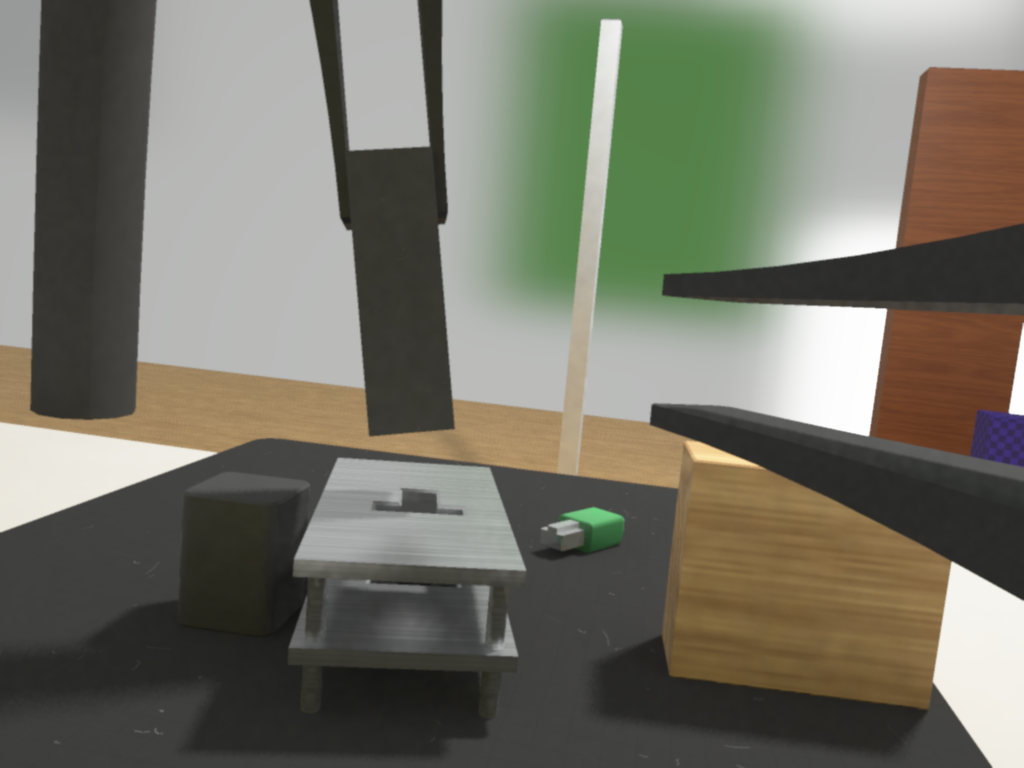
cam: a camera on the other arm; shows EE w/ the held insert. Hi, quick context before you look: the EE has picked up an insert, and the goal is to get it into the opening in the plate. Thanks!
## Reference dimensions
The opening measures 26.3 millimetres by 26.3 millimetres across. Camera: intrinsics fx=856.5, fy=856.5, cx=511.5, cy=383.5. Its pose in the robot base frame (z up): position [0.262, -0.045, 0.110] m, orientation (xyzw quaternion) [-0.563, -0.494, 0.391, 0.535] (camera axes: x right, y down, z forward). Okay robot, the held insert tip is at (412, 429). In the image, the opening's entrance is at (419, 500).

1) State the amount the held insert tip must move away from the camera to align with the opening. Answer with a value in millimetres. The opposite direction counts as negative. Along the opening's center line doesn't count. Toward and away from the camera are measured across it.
-3
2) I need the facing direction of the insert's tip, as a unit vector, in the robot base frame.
[0.13, 0.14, -0.98]
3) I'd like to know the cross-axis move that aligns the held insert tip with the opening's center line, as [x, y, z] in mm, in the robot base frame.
[3.4, 3.5, 0.0]
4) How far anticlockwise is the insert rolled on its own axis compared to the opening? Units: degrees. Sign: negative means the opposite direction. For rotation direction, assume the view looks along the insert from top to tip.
0
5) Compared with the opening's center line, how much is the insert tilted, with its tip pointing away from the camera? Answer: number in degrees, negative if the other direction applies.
-6
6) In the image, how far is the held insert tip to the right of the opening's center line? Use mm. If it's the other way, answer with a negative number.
-4
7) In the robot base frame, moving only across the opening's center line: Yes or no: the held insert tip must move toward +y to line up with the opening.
Yes
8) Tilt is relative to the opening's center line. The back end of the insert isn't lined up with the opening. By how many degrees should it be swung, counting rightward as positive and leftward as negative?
+9°
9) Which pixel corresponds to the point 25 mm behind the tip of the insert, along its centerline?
(405, 349)
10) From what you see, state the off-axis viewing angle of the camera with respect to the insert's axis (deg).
86
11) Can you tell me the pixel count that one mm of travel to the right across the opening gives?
3.3
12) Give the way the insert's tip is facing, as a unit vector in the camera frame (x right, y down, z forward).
[0.08, 1.00, 0.03]
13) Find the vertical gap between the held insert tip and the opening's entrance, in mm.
21
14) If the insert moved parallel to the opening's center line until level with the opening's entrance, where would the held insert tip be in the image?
(407, 497)
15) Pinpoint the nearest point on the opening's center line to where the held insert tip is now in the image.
(424, 432)
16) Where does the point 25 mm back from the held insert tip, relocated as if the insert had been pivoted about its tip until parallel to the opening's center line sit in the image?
(418, 349)
